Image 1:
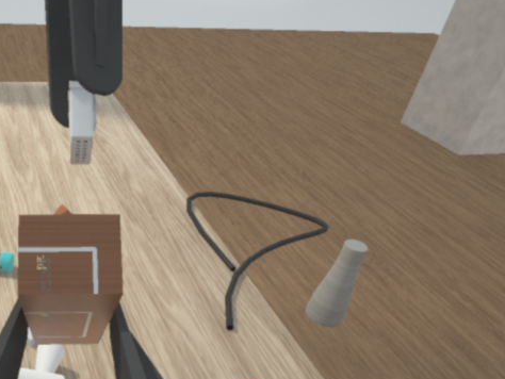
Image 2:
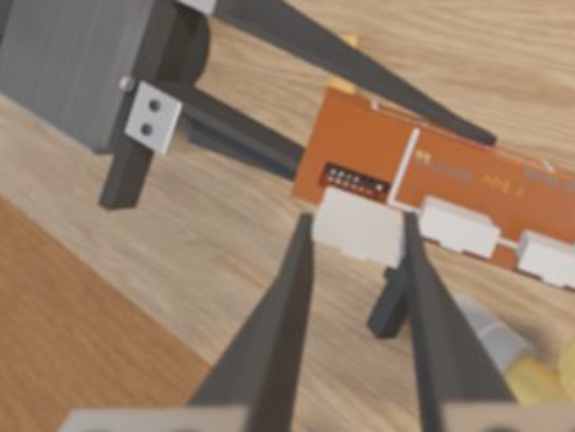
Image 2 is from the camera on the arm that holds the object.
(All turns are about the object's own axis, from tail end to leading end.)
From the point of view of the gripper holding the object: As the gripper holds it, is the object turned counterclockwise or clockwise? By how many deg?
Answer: clockwise, 21°

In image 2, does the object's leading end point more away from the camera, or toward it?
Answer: away
